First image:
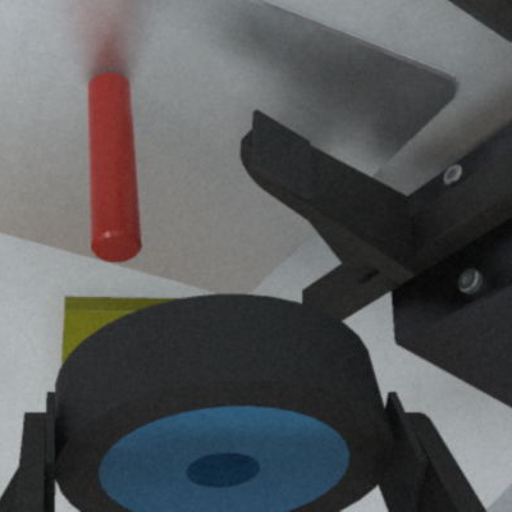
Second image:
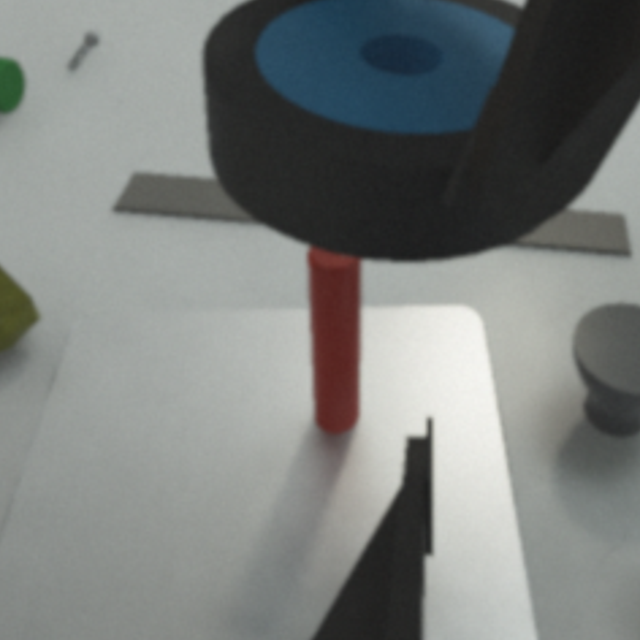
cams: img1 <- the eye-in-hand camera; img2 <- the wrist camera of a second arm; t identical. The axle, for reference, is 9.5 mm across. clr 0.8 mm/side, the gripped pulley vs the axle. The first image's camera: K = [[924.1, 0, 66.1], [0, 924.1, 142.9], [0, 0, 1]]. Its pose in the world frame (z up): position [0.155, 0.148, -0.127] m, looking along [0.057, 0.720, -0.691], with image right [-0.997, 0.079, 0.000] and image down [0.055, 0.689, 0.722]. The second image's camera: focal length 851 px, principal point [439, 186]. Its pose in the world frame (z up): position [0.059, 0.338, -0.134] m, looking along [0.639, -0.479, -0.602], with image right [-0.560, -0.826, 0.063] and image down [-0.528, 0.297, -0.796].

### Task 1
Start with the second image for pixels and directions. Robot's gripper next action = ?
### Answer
Swing the gripped pulley's back end 2° to the left, pivoting on its leading end. Move the gripped pulley 9.0 mm to the left and 11.2 mm further from the camera. Then guide it straight on.
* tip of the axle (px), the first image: [116, 249]
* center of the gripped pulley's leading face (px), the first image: [210, 384]
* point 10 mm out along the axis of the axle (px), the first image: [118, 294]
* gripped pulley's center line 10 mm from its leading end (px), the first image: [219, 442]
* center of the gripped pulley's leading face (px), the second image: [394, 146]
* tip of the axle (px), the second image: [334, 251]
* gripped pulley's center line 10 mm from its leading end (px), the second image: [399, 84]
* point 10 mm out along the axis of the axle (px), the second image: [334, 205]
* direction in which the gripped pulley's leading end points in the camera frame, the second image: [-0.10, 0.80, 0.59]
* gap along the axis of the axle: 29.6 mm
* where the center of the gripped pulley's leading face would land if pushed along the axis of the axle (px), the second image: [388, 297]
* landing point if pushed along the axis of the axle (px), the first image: [193, 238]
